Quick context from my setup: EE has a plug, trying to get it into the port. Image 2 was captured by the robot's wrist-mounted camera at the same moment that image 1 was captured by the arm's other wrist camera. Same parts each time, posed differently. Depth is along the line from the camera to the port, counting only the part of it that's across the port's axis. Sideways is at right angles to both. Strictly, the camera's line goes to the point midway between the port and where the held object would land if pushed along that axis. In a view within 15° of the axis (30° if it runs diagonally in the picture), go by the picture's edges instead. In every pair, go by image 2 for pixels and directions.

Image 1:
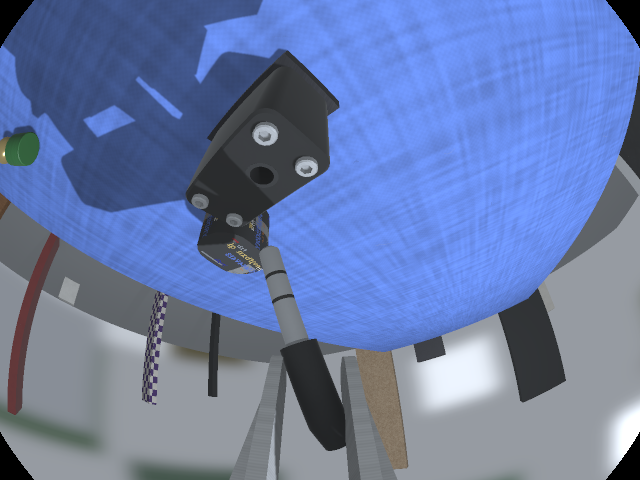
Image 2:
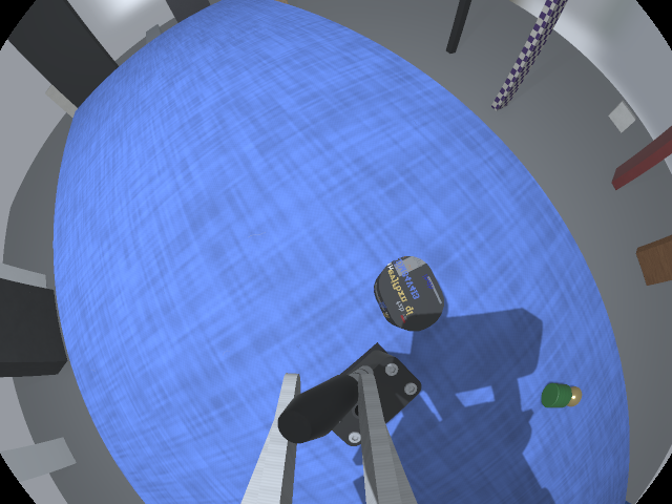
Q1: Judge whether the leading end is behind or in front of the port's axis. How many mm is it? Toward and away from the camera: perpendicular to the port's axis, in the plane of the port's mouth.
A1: in front, 17.9 mm
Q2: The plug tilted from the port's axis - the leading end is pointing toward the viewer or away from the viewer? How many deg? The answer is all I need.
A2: away, 9.5°
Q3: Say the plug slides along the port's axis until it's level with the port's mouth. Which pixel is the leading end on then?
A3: (362, 368)
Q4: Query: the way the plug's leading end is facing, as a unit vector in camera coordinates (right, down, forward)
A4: [0.32, 0.30, 0.90]

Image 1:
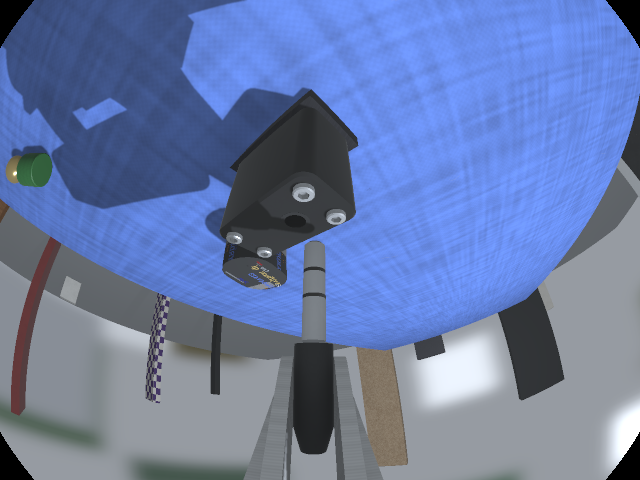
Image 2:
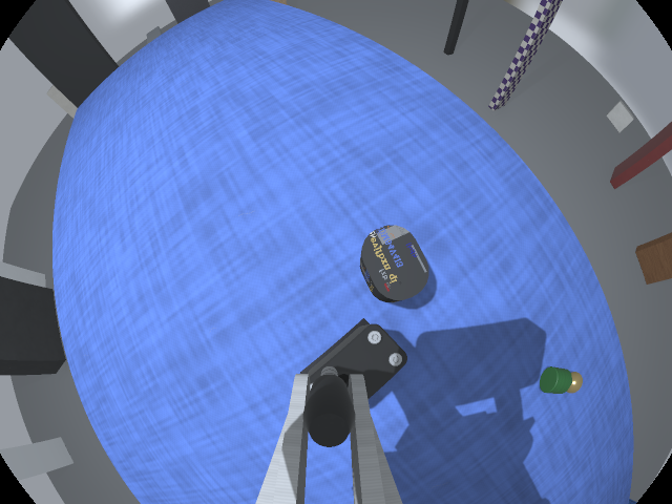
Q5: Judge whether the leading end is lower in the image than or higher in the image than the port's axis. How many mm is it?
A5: higher, 4.4 mm
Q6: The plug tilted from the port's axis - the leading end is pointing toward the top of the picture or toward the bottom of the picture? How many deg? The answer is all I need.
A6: 0.0°
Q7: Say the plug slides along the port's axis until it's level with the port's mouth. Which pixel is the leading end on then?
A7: (329, 371)
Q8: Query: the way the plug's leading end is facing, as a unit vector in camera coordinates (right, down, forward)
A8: [-0.03, 0.32, 0.95]

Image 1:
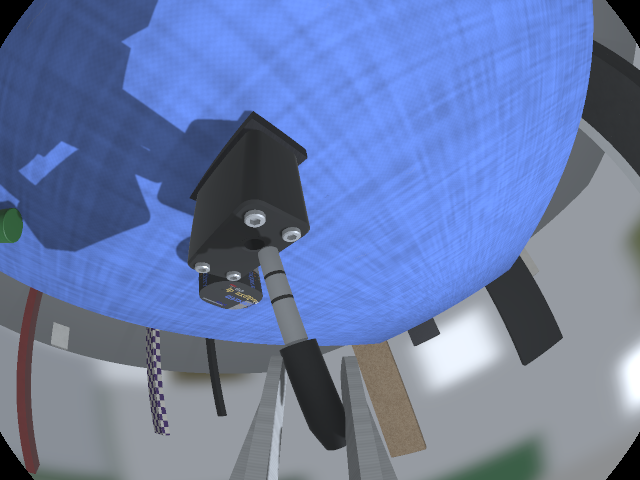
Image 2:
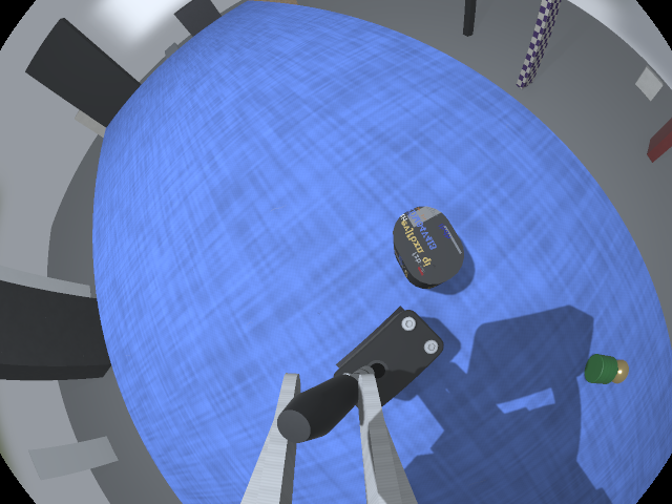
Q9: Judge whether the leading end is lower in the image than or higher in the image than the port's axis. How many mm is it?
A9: lower, 0.4 mm
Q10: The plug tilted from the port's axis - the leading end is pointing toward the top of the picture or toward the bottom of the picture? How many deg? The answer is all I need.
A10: down, 0.7°
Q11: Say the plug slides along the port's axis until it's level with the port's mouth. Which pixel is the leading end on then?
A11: (367, 372)
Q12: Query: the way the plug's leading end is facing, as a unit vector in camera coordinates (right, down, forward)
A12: [0.33, 0.30, 0.90]

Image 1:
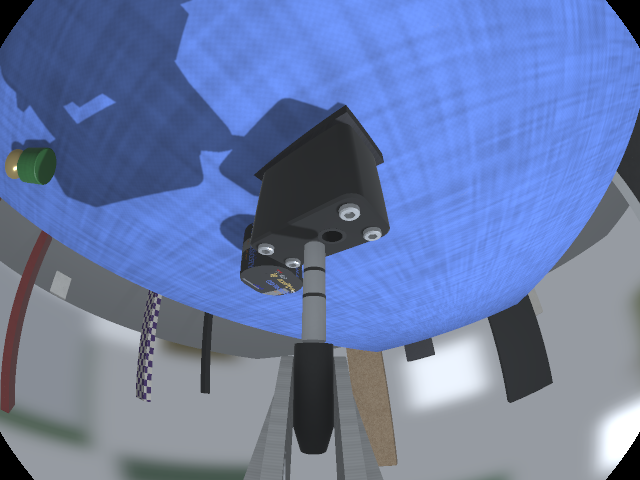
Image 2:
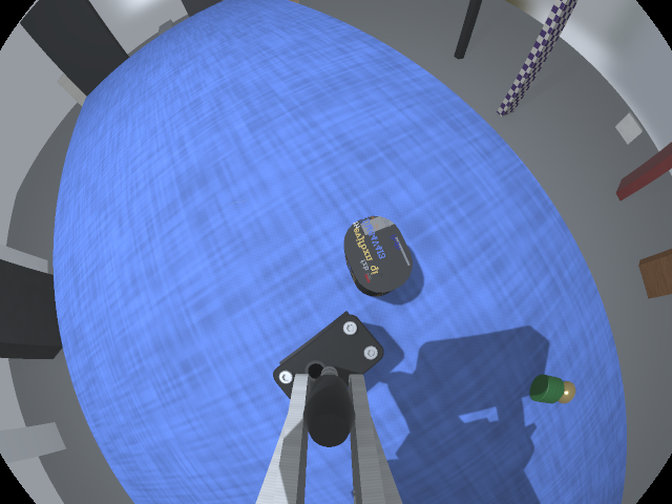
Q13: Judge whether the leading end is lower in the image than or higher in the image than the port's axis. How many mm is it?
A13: lower, 0.4 mm
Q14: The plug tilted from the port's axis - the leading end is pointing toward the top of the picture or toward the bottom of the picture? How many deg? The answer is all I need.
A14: 0.0°
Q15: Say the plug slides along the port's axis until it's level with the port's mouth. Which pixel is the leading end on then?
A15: (329, 372)
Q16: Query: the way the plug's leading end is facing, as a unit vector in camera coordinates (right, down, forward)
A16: [-0.03, 0.32, 0.95]

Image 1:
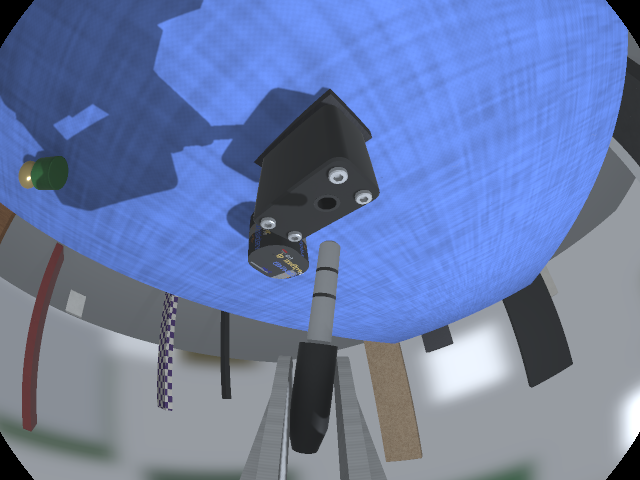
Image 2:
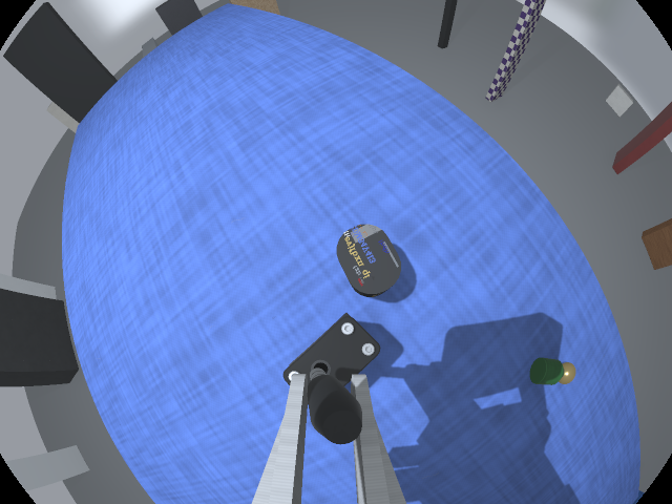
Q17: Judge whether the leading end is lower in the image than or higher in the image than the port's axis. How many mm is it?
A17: 0.0 mm
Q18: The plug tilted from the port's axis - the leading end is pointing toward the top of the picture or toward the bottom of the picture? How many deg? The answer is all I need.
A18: down, 1.4°
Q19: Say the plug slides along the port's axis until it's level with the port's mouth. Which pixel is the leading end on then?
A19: (320, 369)
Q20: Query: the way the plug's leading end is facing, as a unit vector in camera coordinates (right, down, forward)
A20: [-0.14, 0.34, 0.93]
